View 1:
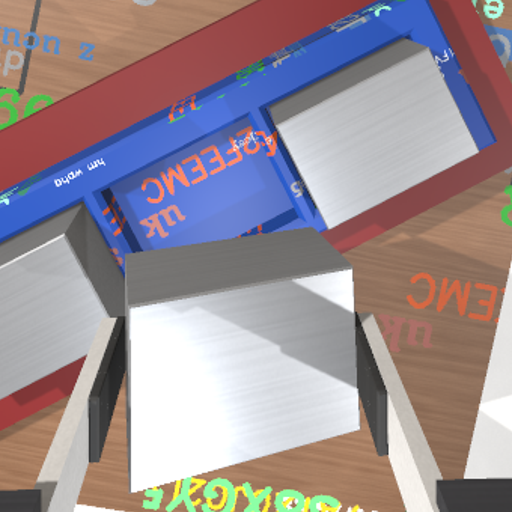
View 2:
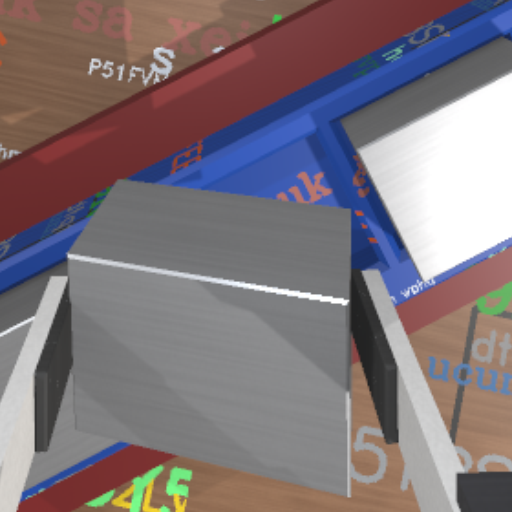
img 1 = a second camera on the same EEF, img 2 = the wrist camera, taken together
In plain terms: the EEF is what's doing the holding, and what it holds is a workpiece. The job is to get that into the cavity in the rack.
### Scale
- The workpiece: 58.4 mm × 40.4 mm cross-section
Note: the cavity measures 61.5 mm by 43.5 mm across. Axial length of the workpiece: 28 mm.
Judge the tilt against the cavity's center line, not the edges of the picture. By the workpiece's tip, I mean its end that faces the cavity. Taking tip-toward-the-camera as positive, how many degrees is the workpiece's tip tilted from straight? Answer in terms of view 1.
-8.0 degrees
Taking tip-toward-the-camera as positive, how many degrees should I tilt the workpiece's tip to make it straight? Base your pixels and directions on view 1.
8.0 degrees
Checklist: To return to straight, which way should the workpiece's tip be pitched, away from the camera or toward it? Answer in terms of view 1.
The tip should be pitched 8.0° toward the camera.
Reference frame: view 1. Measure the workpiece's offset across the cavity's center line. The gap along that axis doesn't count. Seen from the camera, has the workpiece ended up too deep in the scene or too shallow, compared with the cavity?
Too deep
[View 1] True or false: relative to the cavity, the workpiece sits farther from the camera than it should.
True
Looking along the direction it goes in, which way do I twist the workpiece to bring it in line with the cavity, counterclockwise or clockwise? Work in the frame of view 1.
Twist it 26.2° counterclockwise.
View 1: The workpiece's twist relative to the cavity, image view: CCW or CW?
CW
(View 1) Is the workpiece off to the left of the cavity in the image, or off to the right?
It's off to the right.
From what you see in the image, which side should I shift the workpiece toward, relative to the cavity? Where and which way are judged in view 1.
The left
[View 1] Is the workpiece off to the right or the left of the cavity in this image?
The right
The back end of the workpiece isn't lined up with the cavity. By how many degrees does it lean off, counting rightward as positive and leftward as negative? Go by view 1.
+12.9°
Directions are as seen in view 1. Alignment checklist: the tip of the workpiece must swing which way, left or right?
right
